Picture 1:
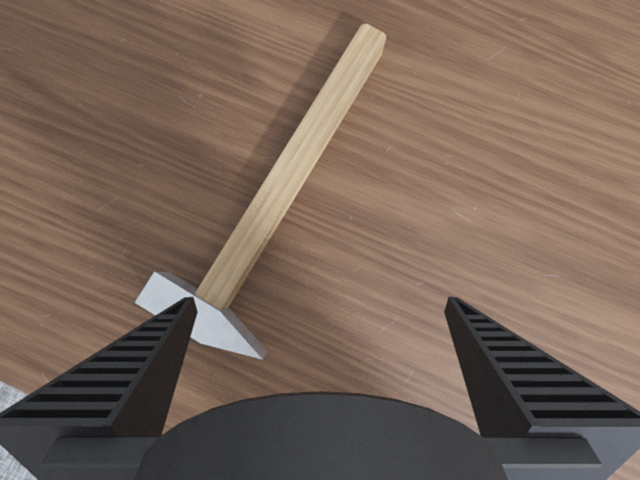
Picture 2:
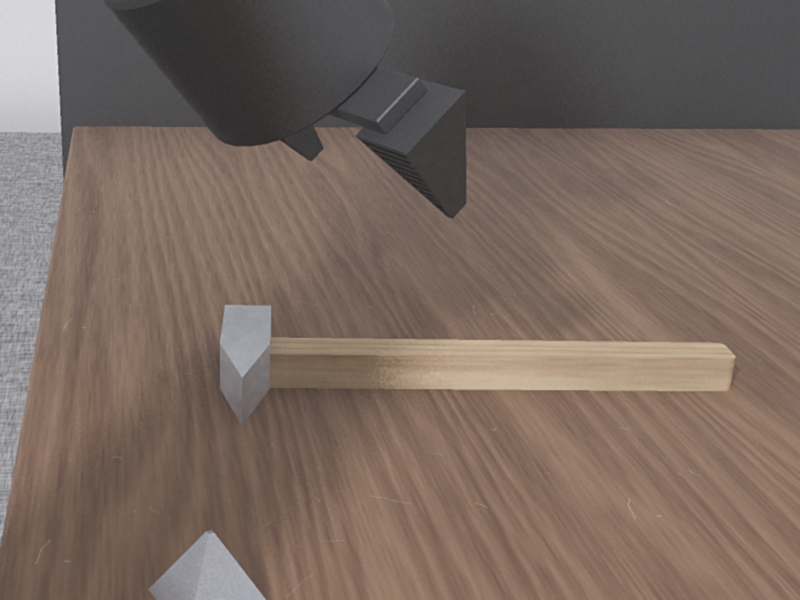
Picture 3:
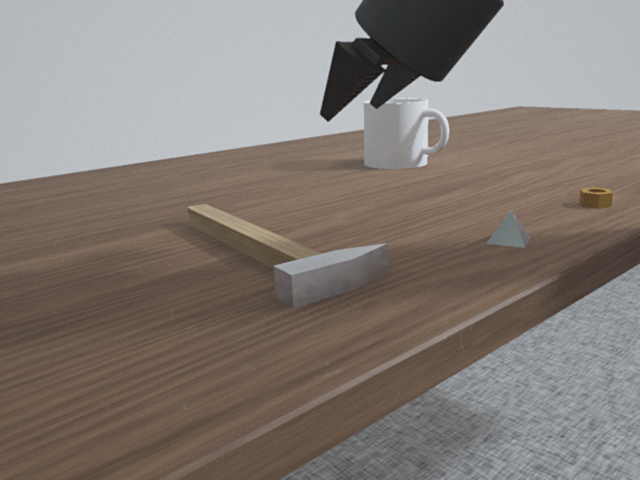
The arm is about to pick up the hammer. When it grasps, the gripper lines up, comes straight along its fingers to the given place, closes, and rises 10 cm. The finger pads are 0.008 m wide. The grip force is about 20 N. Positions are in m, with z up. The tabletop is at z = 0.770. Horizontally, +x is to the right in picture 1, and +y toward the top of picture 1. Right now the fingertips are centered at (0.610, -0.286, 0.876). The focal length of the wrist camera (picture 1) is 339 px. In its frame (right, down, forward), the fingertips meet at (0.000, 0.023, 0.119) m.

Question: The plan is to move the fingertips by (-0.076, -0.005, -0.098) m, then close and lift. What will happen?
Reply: It's held firmly, and lifts cleanly.
